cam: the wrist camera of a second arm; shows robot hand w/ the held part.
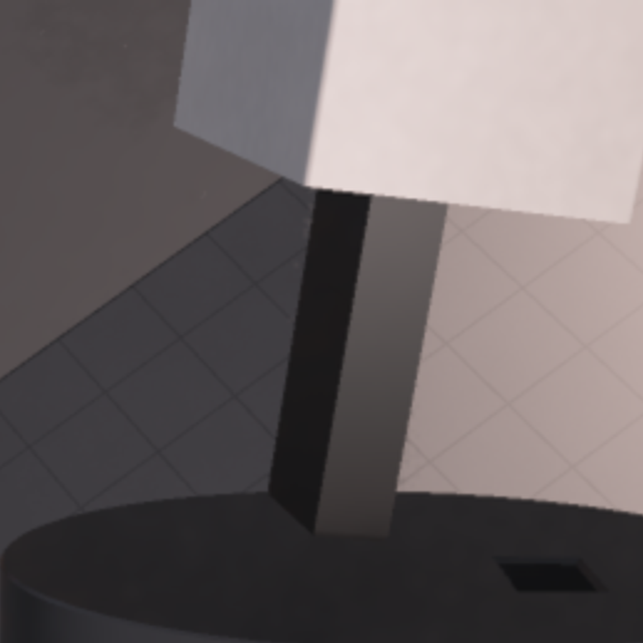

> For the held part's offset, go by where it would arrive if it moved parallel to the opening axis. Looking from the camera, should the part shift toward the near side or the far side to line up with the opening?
Far side
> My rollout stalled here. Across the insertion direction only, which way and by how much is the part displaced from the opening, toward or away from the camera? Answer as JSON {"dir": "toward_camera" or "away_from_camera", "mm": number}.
{"dir": "toward_camera", "mm": 3.3}
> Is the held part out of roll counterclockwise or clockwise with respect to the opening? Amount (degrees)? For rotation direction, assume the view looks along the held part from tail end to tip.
Counterclockwise, 15.0°
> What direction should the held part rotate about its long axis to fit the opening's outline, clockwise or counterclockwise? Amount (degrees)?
Clockwise, 15.0°
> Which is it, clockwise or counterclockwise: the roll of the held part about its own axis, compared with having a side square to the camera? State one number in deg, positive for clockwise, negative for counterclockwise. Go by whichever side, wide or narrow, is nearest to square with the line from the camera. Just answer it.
-20.7
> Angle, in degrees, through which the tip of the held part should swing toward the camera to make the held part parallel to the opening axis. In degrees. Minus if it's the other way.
2.8
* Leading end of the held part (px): (325, 518)
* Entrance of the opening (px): (549, 573)
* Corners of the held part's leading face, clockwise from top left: (266, 494), (336, 499), (386, 542), (313, 537)
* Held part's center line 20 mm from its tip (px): (412, 10)
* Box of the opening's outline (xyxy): [498, 557, 603, 591]
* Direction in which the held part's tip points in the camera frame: [-0.14, 0.94, 0.31]
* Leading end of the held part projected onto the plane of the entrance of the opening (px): (323, 581)
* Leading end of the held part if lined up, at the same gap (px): (552, 511)
